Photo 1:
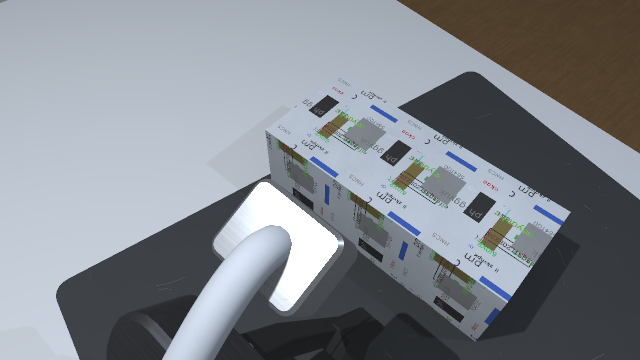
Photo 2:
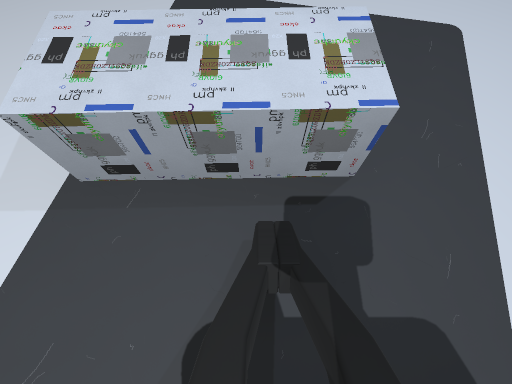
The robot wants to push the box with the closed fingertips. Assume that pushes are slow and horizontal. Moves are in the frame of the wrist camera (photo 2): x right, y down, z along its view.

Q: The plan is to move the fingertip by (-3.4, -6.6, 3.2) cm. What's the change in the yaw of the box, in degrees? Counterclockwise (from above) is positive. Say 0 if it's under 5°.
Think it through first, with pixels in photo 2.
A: The push goes from (273, 233) to (223, 135).
In photo 2, it goes mostly up.
The center of mass is at (213, 99). Projected to the push's height, it's at (217, 122).
The push's line passes through the center of mass.
Pushing up, through the center of mass, slides it with almost no turn.
Answer: 0
